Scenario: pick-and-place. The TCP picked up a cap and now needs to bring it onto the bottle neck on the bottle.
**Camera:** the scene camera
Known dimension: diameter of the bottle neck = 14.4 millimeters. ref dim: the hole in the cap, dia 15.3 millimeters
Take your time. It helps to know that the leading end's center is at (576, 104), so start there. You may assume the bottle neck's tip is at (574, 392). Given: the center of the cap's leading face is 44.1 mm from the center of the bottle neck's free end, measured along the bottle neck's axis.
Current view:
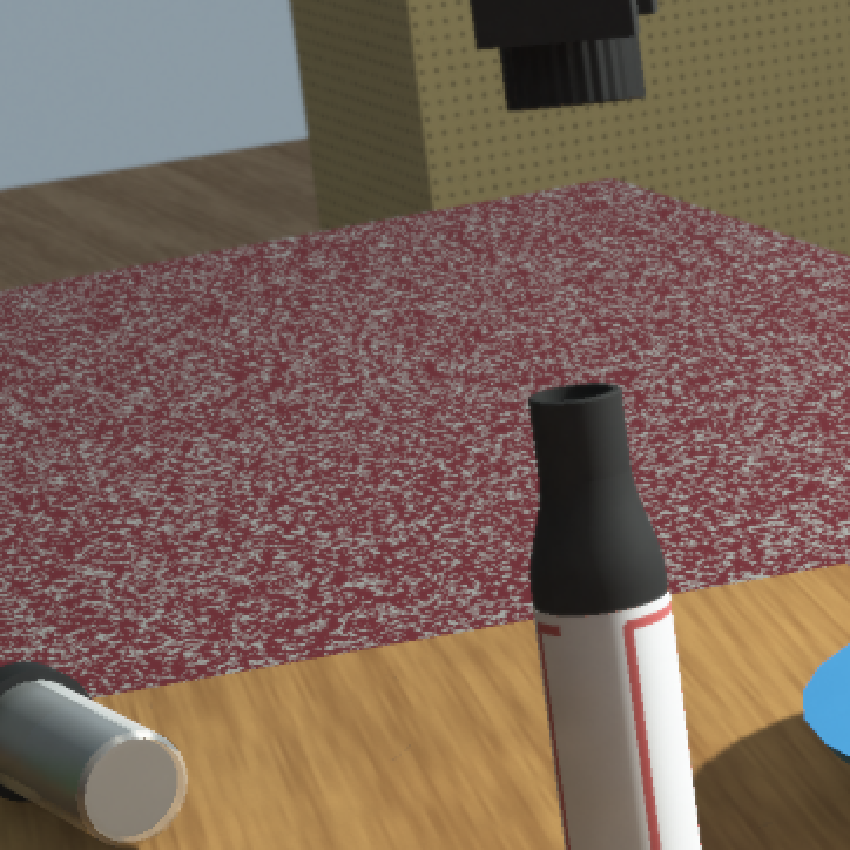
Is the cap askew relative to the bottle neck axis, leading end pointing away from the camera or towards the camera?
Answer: Towards

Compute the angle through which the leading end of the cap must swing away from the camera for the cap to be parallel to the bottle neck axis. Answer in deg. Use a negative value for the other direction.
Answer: 7

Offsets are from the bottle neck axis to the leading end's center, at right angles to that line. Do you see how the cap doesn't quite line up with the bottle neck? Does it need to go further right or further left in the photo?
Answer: It needs to go further left.
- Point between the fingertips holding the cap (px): (570, 29)
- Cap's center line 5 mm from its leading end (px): (572, 71)
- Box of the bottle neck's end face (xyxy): [528, 382, 620, 403]
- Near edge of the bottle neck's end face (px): (575, 401)
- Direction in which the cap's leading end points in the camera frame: [0.11, 0.99, 0.13]
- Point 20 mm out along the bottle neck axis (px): (558, 265)
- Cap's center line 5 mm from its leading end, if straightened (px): (572, 71)
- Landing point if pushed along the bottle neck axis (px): (612, 388)
